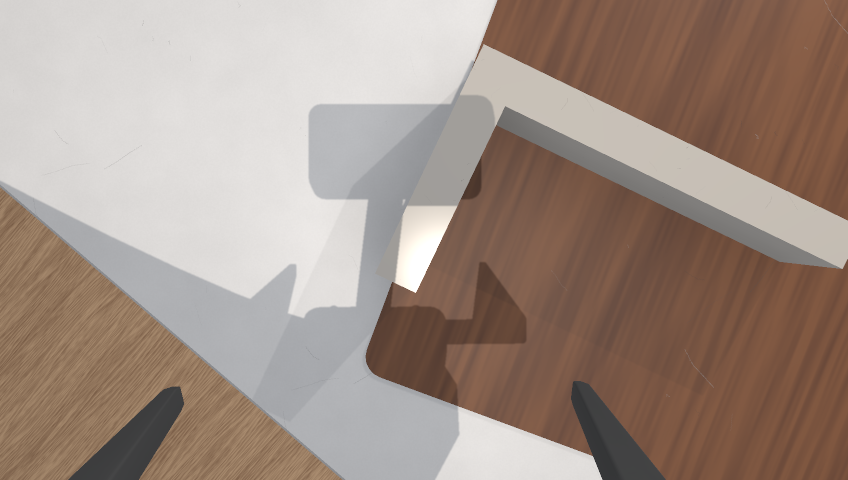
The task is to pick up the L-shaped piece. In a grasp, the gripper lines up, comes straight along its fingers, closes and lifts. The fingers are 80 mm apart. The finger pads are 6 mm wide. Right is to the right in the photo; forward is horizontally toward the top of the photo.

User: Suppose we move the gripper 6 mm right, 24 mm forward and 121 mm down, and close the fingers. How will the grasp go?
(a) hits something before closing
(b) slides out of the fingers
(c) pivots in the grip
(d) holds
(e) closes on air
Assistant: c

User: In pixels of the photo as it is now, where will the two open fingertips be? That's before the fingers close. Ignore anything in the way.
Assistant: [325, 248] and [504, 245]

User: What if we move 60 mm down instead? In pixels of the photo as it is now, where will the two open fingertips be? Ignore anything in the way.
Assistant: [270, 331] and [517, 328]

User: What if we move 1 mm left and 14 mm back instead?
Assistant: [180, 460] and [567, 455]

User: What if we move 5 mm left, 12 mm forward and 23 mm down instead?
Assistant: [206, 316] and [526, 312]
